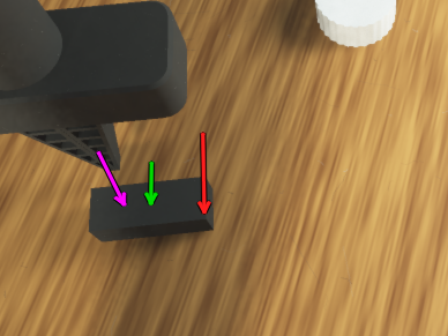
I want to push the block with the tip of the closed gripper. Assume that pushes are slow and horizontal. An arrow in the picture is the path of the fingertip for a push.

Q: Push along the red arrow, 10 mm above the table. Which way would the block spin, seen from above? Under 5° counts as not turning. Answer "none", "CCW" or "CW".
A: CW
